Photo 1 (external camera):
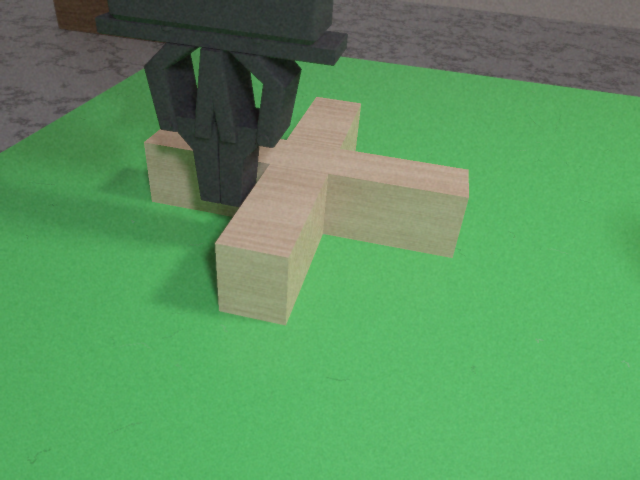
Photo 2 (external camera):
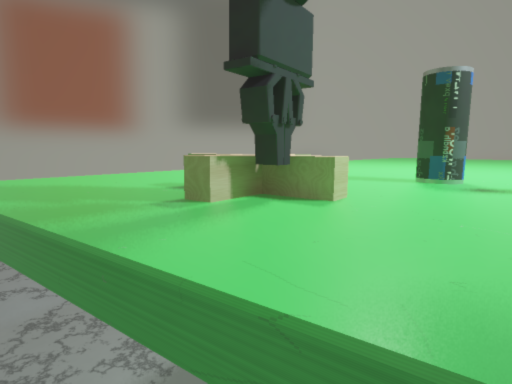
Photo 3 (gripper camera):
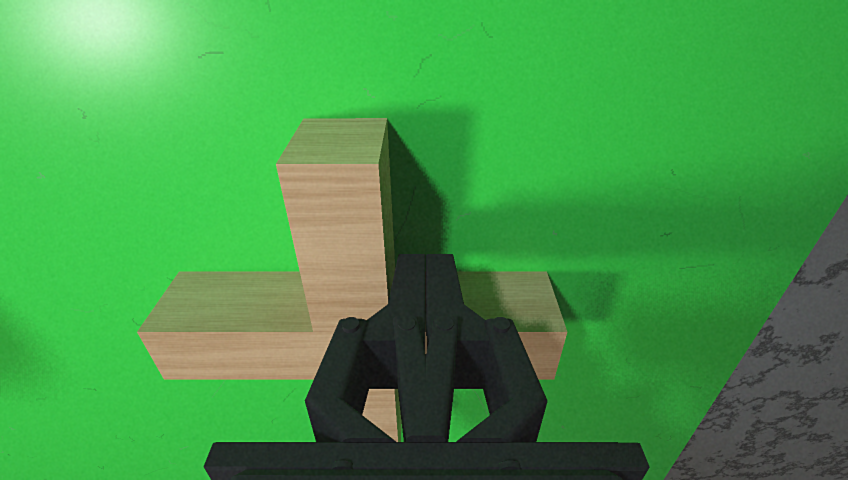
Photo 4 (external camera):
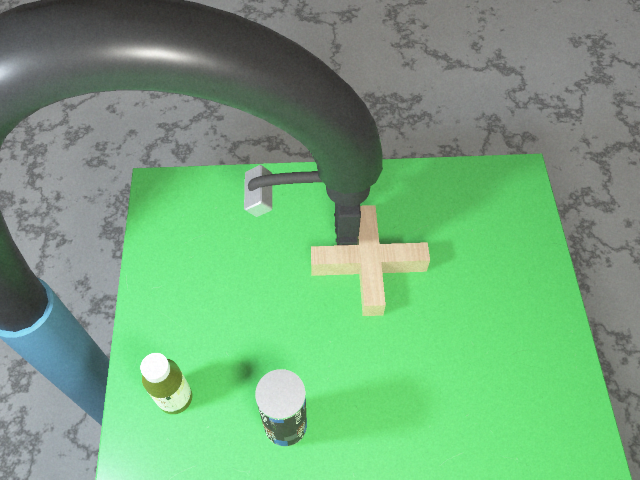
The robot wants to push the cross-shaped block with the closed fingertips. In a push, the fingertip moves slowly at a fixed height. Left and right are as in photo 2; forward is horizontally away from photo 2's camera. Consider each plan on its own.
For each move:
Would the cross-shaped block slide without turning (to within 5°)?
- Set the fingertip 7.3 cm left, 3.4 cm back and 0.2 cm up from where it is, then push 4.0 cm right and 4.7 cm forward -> Yes
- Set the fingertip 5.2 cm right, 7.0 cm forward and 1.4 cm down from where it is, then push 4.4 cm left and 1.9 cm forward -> No
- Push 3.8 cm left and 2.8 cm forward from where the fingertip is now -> No
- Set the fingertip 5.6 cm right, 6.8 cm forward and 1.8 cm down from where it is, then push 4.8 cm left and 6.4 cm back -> No
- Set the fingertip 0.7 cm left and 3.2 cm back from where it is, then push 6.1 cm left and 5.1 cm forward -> No
